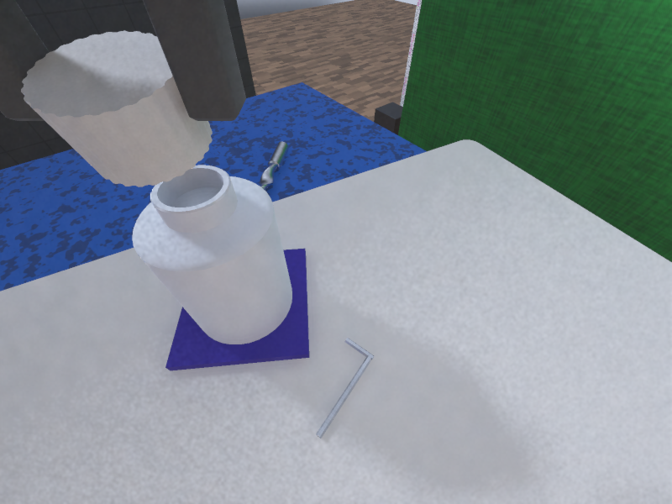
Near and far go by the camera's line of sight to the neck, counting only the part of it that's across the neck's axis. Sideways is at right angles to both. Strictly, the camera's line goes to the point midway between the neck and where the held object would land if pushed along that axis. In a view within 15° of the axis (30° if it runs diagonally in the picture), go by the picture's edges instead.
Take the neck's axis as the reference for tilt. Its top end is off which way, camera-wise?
Toward the camera.
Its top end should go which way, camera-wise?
Away from the camera.
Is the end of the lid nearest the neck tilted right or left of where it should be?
right
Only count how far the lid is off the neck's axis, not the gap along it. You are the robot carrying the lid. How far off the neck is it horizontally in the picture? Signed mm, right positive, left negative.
-4.5 mm
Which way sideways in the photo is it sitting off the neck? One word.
left
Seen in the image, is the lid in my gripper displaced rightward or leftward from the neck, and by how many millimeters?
Leftward, 4.5 mm
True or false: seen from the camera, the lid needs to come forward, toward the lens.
False
